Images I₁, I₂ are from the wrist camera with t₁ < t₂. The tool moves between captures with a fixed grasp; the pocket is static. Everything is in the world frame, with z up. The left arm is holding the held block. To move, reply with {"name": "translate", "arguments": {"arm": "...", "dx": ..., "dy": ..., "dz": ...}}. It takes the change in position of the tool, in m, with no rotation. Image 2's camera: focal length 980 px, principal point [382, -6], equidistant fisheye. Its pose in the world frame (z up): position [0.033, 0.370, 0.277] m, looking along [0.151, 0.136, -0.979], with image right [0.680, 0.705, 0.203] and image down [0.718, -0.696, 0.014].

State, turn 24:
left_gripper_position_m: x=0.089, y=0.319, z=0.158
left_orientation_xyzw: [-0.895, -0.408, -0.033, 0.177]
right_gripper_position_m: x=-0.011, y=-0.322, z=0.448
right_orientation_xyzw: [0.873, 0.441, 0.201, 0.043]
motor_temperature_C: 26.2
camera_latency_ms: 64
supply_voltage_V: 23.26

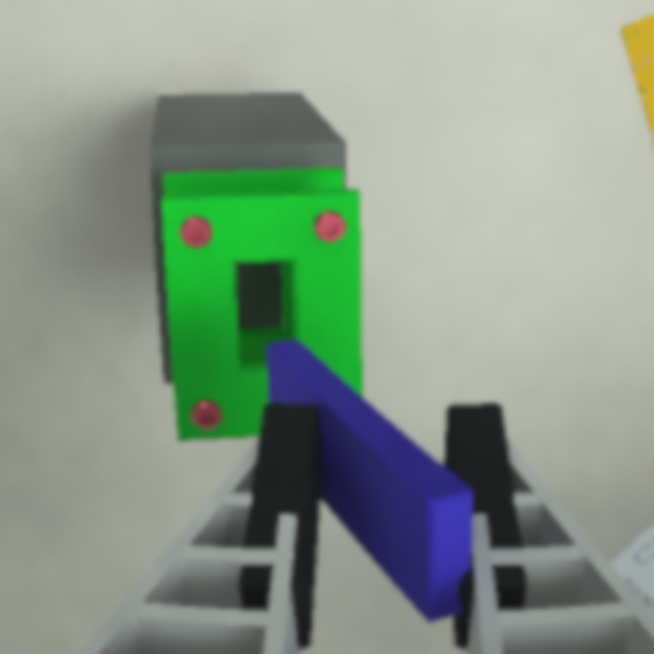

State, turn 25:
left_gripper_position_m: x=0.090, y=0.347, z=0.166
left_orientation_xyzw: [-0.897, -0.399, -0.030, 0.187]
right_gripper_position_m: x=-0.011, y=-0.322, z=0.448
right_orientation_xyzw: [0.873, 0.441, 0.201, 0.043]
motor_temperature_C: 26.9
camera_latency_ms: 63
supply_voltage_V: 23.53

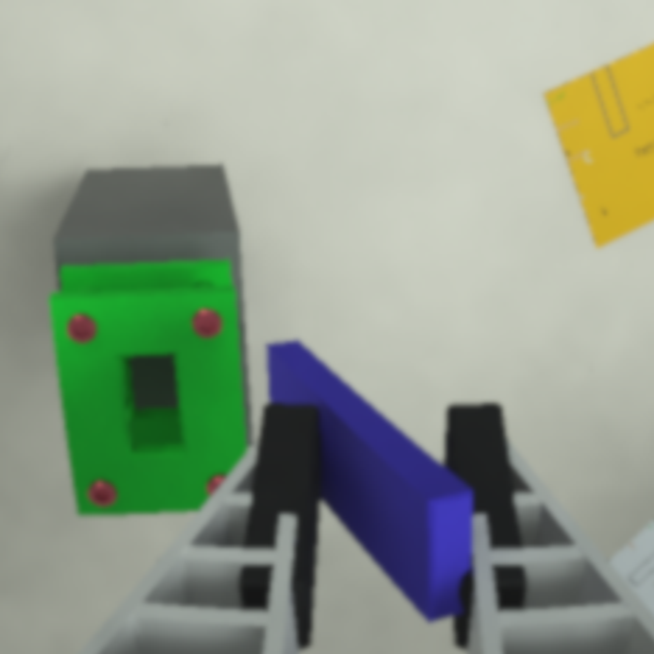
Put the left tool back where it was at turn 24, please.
{"name": "translate", "arguments": {"arm": "left", "dx": -0.001, "dy": -0.028, "dz": -0.008}}

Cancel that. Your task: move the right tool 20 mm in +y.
{"name": "translate", "arguments": {"arm": "right", "dx": 0.000, "dy": 0.020, "dz": 0.000}}
